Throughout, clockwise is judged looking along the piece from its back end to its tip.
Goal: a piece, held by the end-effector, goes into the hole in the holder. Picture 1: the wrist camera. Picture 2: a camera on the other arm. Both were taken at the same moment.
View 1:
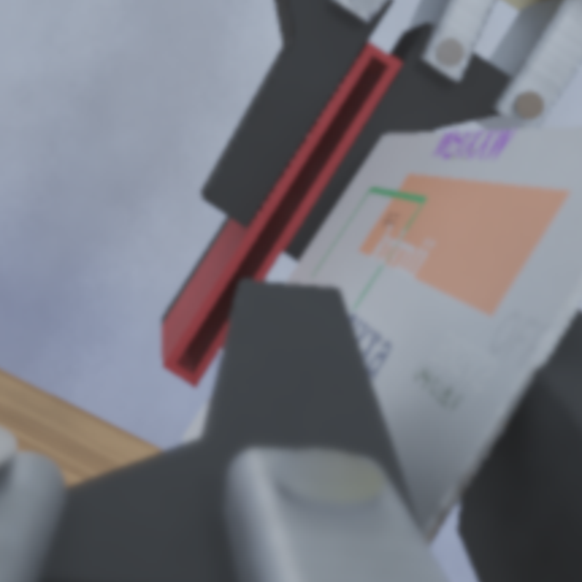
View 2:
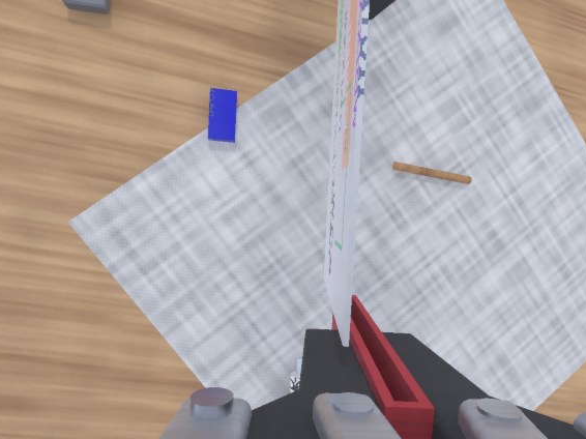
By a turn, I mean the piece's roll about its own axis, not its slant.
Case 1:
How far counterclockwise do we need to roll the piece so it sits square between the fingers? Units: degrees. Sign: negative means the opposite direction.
30
